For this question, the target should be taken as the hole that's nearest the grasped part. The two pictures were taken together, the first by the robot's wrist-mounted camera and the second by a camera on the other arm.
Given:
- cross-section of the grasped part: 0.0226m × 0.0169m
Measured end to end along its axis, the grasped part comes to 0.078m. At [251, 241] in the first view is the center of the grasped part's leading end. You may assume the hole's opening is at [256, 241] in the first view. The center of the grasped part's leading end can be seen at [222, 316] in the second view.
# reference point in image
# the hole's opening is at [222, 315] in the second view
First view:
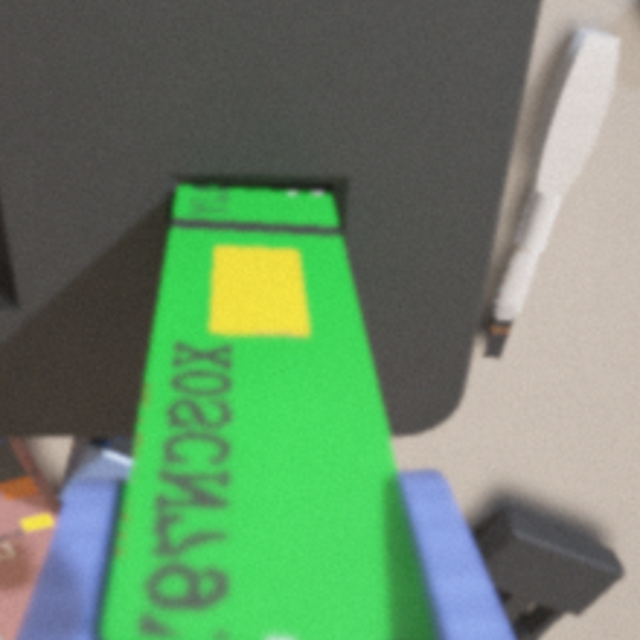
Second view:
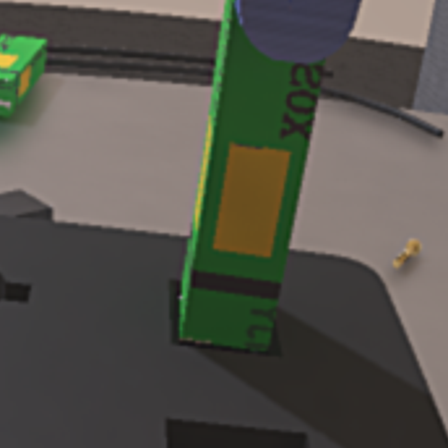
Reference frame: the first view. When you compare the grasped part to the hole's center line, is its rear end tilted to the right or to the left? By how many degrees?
0 degrees
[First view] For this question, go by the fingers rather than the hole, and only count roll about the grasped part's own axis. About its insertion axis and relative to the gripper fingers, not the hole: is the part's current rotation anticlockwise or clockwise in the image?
clockwise
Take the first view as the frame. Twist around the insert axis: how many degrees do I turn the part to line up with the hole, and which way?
3°, counterclockwise
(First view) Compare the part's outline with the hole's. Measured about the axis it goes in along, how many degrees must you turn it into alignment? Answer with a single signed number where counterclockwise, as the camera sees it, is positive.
+3 degrees
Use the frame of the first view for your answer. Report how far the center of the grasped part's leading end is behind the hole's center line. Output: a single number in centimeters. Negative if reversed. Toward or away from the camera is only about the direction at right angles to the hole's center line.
-0.01
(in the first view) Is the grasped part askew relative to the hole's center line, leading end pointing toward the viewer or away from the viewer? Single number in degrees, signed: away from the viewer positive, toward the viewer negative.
0
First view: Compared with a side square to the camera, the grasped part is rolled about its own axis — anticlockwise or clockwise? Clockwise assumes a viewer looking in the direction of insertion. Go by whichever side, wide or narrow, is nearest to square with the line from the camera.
Clockwise
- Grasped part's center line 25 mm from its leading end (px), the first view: [253, 327]
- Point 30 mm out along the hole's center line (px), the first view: [260, 349]
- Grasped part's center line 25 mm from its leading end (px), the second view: [244, 201]
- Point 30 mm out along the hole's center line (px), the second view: [248, 175]
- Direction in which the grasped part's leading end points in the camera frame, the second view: [-0.08, 0.85, 0.51]
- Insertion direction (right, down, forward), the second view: [-0.08, 0.85, 0.51]
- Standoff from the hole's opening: 0.01 cm
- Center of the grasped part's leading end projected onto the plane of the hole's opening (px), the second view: [222, 317]
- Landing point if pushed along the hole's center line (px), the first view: [251, 241]
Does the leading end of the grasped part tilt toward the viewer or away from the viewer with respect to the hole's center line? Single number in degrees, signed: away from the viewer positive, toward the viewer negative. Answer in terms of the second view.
0
